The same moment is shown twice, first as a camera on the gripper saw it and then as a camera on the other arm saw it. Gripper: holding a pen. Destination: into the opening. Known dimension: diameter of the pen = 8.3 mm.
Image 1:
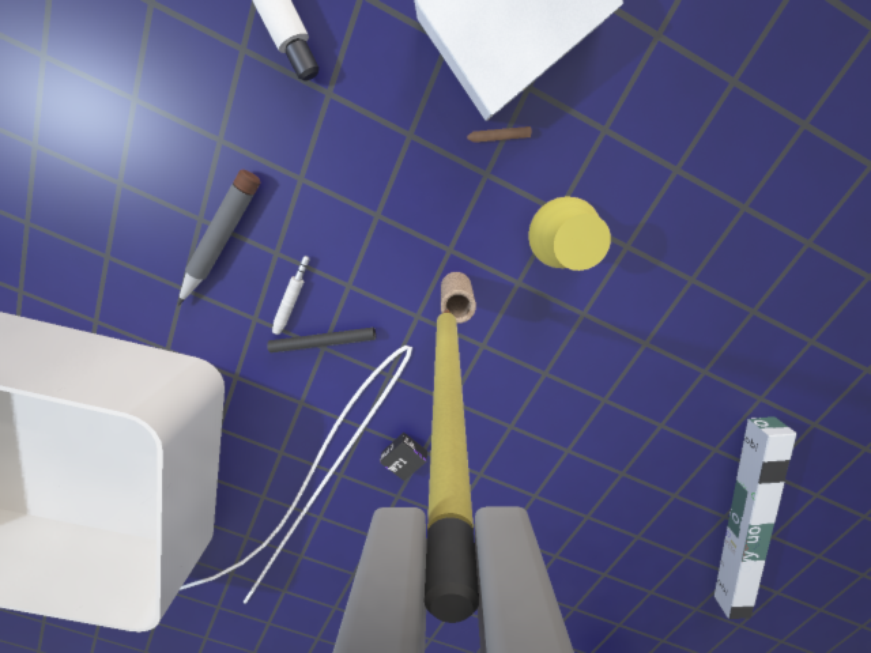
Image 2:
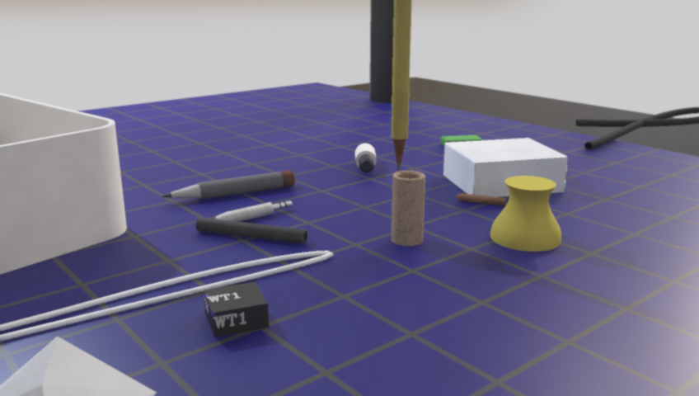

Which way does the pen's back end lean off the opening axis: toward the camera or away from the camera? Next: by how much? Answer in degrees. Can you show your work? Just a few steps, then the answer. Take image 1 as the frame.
If it were straight, the pen would be seen about 19° from end-on
It's seen about 19° from end-on
Its back end leans 19 - 19 = 0°
Final answer: 0°
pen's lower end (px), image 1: (446, 308)
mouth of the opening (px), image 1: (458, 307)
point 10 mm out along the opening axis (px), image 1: (458, 314)
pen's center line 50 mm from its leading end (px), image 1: (447, 354)
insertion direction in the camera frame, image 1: [0.02, -0.36, 0.93]
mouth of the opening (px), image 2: (409, 174)
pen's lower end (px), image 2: (398, 171)
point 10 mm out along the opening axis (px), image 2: (409, 155)
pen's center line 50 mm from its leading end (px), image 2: (401, 71)
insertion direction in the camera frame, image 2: [0.00, 0.95, 0.32]
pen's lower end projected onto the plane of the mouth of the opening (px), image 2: (398, 173)
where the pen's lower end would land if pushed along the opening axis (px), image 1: (446, 307)
